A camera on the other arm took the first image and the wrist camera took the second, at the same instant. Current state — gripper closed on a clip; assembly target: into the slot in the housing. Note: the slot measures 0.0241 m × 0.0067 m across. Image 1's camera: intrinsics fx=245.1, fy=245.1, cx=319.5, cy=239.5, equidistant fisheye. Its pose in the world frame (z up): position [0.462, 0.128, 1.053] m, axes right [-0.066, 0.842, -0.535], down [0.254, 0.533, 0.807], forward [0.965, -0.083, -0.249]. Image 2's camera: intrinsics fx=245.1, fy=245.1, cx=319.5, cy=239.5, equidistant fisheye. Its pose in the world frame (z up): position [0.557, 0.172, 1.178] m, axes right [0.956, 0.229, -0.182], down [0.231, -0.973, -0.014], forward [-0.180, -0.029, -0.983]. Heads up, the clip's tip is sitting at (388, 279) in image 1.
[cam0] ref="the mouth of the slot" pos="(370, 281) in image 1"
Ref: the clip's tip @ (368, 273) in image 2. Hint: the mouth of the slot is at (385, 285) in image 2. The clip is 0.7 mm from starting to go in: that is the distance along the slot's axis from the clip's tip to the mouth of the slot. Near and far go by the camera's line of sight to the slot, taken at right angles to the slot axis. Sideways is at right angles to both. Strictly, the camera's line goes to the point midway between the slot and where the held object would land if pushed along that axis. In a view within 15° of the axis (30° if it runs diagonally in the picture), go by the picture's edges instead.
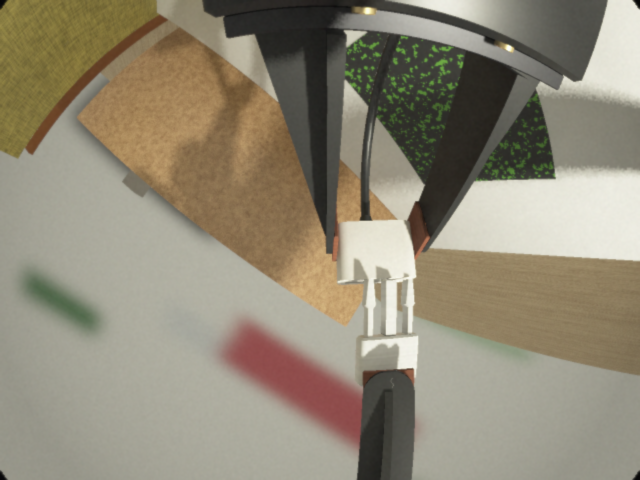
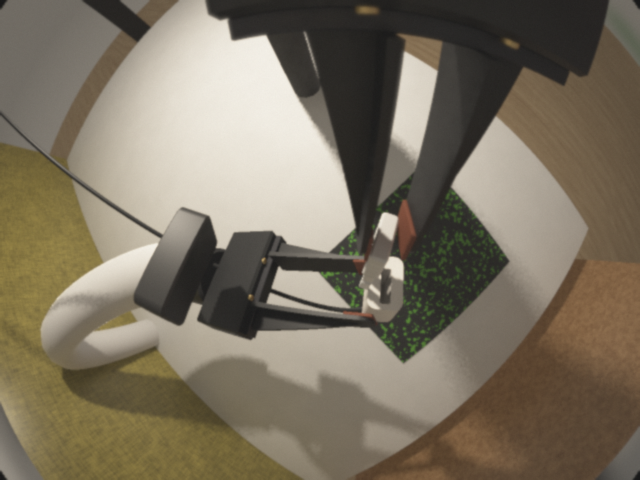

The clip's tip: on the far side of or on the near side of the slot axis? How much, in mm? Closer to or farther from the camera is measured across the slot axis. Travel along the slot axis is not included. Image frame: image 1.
near side, 10.4 mm

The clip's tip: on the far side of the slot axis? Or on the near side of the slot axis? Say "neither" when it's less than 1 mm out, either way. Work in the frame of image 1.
near side

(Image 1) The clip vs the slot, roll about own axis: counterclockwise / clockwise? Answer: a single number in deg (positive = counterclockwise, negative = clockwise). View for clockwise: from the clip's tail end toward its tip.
-12.3

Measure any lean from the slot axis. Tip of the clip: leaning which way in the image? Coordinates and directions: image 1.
Right

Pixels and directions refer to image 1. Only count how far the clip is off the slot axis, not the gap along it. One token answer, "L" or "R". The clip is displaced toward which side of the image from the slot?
R

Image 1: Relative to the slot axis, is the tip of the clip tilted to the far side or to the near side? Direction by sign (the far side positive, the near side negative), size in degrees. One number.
-2.9

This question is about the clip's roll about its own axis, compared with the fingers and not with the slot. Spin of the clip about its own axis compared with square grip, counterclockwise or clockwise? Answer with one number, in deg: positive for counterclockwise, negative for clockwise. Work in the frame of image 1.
-21.3
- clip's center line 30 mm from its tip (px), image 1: (387, 347)
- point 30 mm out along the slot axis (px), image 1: (372, 344)
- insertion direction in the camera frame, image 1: [-0.02, -0.96, 0.27]
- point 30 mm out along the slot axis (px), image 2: (397, 262)
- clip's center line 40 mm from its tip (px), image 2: (383, 241)
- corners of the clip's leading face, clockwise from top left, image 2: (368, 258), (376, 261), (367, 290), (358, 286)
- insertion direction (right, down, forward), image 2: [0.04, 0.56, 0.83]
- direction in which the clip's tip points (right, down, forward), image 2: [-0.01, 0.51, 0.86]
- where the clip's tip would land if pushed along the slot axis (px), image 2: (368, 274)
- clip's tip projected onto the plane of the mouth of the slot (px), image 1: (388, 277)
